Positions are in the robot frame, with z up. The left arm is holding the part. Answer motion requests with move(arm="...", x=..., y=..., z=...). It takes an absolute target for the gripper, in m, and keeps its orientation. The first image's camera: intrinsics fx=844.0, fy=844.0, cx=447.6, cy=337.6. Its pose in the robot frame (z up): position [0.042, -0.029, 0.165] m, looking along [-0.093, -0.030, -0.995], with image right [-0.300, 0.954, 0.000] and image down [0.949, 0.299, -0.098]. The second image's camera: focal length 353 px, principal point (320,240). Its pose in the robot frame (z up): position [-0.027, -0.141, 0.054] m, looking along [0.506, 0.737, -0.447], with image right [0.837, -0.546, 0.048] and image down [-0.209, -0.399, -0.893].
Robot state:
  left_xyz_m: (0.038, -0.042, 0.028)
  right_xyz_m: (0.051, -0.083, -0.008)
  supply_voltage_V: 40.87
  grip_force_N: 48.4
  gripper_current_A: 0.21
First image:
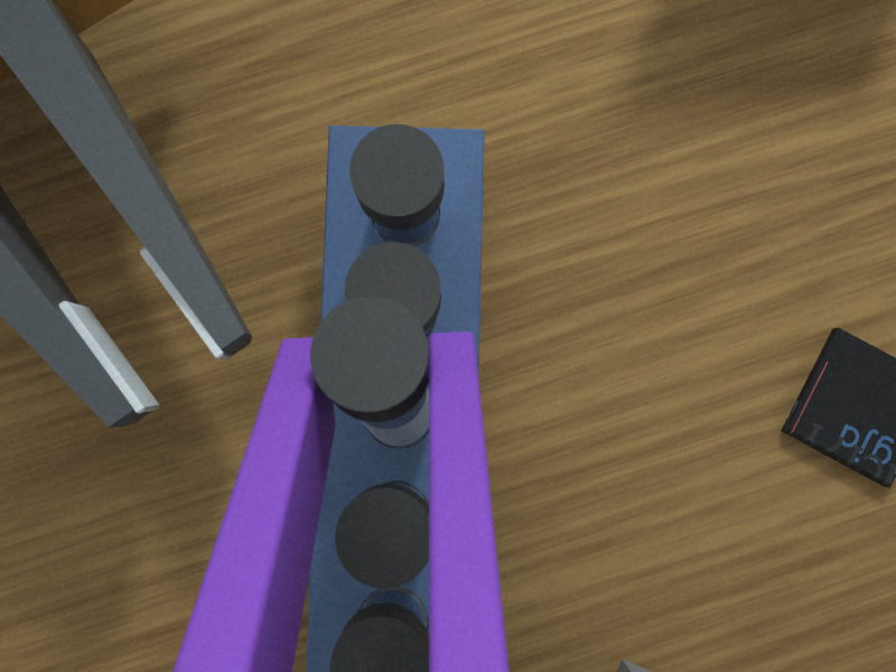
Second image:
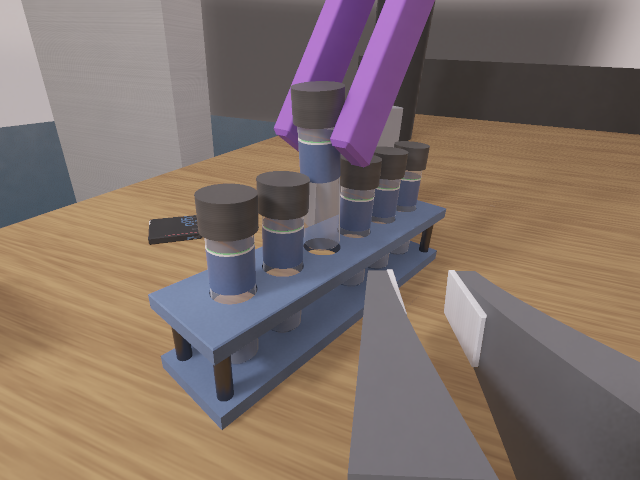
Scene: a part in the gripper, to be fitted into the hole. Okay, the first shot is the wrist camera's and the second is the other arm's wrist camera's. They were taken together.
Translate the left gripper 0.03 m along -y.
move(arm="left", x=0.038, y=-0.072, z=0.028)

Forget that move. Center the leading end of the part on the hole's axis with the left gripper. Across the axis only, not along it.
move(arm="left", x=0.038, y=-0.042, z=0.028)
